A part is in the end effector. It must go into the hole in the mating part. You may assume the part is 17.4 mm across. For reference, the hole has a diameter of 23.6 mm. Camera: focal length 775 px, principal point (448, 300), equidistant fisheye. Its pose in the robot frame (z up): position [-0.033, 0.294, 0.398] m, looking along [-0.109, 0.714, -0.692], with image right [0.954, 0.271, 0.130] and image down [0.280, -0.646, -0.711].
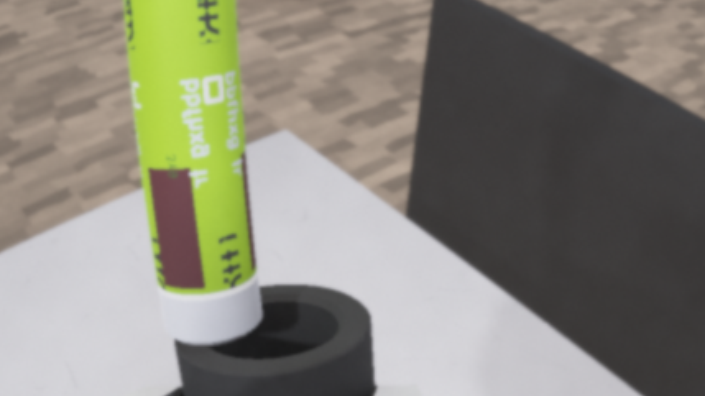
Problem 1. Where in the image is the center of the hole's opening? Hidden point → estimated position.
(271, 323)
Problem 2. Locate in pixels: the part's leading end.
(214, 324)
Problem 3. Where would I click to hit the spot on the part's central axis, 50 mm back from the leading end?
(182, 34)
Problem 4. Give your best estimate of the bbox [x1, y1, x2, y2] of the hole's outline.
[206, 295, 338, 355]
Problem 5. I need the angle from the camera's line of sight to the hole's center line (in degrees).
64.1 deg
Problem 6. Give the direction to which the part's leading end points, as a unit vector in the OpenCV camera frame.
[0.00, 0.91, 0.42]
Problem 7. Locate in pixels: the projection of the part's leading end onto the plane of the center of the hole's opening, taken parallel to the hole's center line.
(214, 329)
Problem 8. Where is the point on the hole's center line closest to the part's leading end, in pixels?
(271, 318)
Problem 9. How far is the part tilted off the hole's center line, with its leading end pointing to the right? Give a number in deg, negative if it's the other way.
0.0
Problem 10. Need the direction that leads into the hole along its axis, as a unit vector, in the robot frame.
[0.21, -0.28, -0.94]
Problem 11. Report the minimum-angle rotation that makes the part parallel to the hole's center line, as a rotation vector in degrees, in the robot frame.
[0, 0, 0]
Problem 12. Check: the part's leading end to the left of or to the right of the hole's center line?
Left
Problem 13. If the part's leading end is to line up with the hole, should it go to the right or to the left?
Right
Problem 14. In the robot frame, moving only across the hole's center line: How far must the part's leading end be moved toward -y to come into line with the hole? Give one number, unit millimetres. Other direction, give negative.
-5.0
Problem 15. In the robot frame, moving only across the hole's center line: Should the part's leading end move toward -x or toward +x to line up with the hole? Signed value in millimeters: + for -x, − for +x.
-8.9
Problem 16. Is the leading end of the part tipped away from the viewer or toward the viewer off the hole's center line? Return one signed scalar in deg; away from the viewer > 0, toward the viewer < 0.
0.0
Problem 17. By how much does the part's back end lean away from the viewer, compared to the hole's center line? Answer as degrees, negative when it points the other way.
0.0
